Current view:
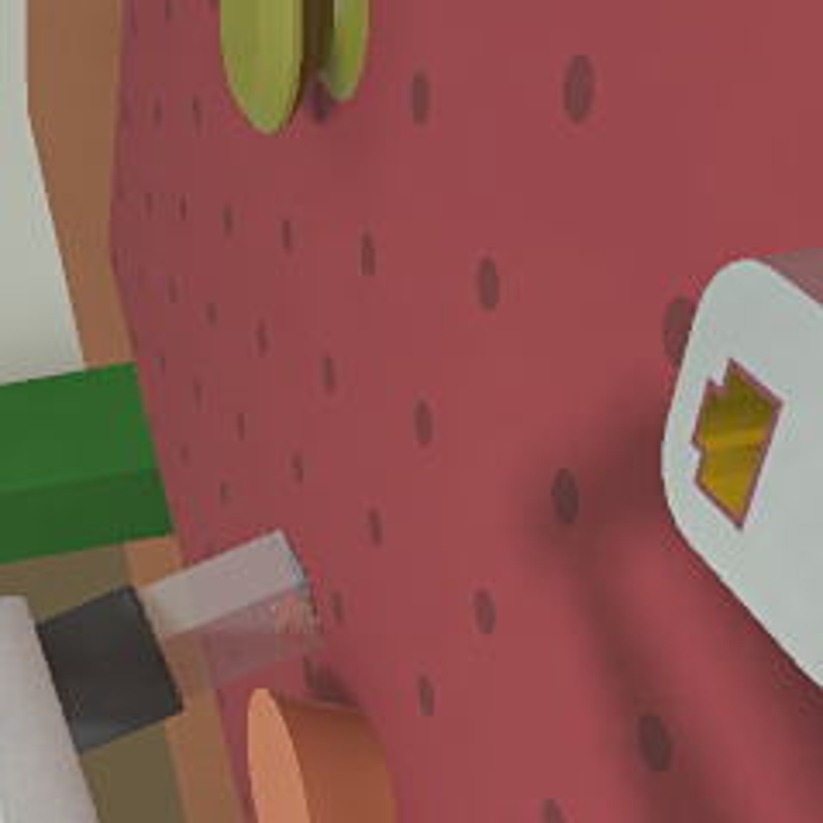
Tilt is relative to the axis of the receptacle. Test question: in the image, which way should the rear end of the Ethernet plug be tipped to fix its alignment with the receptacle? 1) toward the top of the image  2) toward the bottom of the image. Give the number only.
1

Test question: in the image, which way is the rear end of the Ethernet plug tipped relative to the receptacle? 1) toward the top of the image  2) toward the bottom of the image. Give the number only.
2

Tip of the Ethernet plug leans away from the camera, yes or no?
No

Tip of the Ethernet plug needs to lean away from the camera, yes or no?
Yes

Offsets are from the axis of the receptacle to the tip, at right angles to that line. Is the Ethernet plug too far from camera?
Yes

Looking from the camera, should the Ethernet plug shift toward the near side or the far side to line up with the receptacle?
Near side

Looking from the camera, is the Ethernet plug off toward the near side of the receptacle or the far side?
Far side

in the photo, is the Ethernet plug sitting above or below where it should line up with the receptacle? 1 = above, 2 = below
2

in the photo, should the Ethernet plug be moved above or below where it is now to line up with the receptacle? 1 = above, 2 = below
1

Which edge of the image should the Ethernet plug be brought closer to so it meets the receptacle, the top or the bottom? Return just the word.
top
